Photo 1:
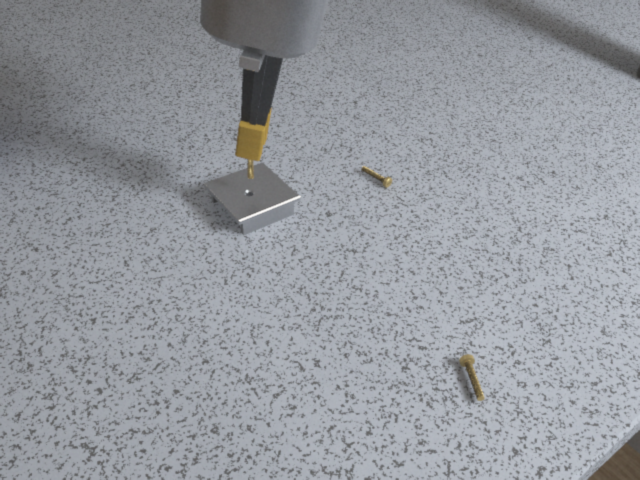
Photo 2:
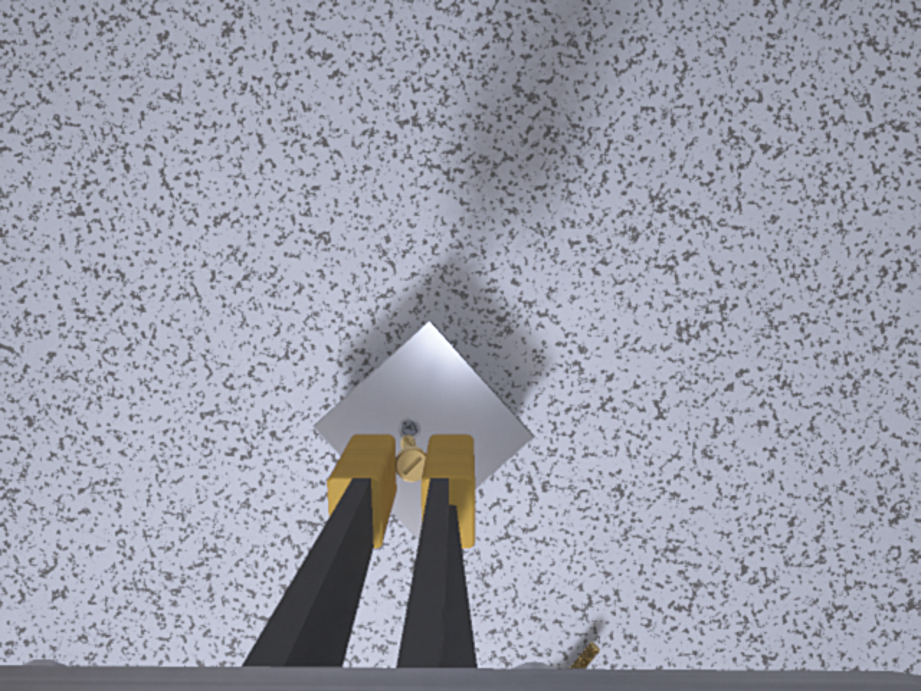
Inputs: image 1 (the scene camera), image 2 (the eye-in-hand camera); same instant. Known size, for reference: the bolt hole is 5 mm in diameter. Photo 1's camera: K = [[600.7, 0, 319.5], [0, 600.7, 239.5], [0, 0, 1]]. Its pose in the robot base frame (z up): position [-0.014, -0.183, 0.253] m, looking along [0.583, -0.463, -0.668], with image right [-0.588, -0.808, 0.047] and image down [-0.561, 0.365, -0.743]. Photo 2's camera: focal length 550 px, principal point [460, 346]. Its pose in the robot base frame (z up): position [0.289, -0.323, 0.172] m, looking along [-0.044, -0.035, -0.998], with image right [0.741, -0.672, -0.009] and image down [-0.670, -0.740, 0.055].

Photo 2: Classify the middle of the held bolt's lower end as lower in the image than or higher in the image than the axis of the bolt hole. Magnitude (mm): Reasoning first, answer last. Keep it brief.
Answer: Tip at [408, 442], bolt hole at [409, 429]
Gap along the axis ≈ 11.8 mm
Pushed straight in, it lands at [412, 432]
Its miss has a component of 3.8 px toward the bottom of the picture
Scale that way ≈ 3.44 px/mm
Offset = 3.8 / 3.44 = 1.1 mm
=> 1.1 mm lower
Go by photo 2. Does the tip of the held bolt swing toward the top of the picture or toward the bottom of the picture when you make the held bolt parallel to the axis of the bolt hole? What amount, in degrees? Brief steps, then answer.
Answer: Tip at [408, 442]
20 mm back along its center line: [411, 460]
If it were straight, that would be at [398, 462]
The difference has a component of 1.4 px toward the top of the picture
At about 4.29 px/mm, that's 1.4 / 4.29 = 0.3 mm
Its back end leans asin(0.3 / 20) = 1° that way, so its tip points toward the bottom of the picture
=> 1° up
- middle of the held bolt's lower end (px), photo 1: [250, 177]
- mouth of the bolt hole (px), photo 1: [249, 193]
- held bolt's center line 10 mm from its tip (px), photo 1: [250, 163]
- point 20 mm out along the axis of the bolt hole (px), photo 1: [248, 167]
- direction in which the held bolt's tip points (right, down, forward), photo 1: [-0.05, 0.83, 0.55]
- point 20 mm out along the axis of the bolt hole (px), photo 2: [401, 445]
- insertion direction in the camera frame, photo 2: [0.01, -0.06, 1.00]
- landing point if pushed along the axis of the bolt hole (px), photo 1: [251, 192]
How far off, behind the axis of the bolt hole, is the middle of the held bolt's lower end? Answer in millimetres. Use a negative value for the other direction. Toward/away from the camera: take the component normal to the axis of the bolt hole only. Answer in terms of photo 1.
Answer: 0.6
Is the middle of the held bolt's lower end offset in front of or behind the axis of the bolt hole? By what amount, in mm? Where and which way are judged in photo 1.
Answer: 0.6 mm behind
